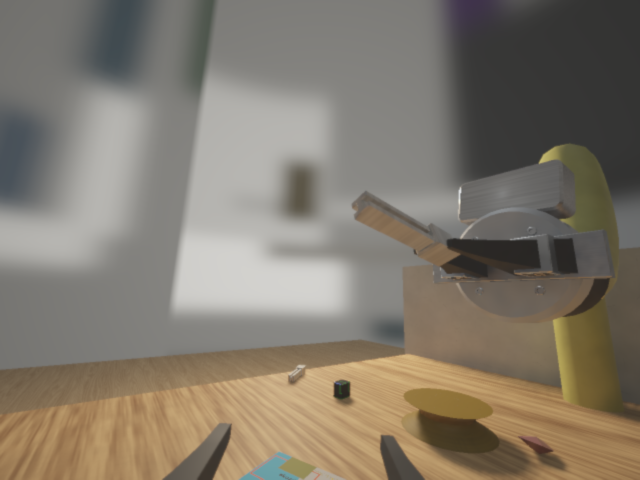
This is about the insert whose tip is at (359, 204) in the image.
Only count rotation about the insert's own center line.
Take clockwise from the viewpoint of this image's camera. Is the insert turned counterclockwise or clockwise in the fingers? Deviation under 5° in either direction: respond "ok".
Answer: Counterclockwise
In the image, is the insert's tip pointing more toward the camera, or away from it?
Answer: Toward
